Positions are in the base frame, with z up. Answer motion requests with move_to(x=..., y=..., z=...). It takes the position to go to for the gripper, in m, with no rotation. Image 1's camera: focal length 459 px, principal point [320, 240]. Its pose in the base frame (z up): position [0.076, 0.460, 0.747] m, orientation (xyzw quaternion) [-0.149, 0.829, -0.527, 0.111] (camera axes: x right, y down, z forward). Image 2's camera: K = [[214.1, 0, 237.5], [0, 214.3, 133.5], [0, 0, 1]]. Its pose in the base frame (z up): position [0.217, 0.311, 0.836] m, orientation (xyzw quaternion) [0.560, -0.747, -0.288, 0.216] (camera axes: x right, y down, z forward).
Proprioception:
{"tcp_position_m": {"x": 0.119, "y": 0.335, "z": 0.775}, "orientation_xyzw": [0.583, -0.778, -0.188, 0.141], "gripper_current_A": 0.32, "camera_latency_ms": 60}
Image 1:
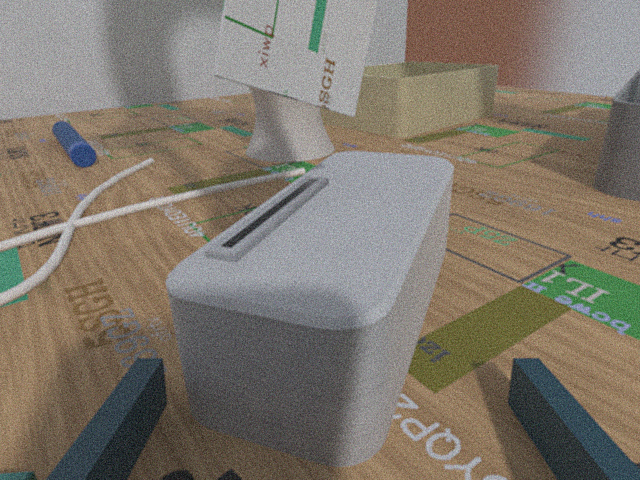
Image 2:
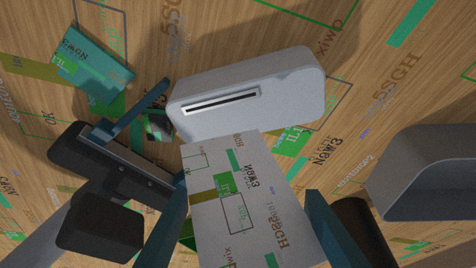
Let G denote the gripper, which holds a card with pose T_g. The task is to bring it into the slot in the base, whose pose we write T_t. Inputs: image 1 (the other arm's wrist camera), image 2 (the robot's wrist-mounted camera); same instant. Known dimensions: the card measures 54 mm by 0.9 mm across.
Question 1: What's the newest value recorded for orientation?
[0.583, -0.778, -0.188, 0.141]

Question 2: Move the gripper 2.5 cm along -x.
move_to(x=0.094, y=0.335, z=0.775)

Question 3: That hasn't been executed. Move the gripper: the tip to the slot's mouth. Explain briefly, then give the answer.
Now at {"x": 0.119, "y": 0.335, "z": 0.775}
Move by {"x": 0.008, "y": 0.000, "z": -0.030}
x: 0.119 + 0.008 = 0.127
y: 0.335 + 0.000 = 0.335
z: 0.775 - 0.030 = 0.745
Final answer: move_to(x=0.127, y=0.335, z=0.745)
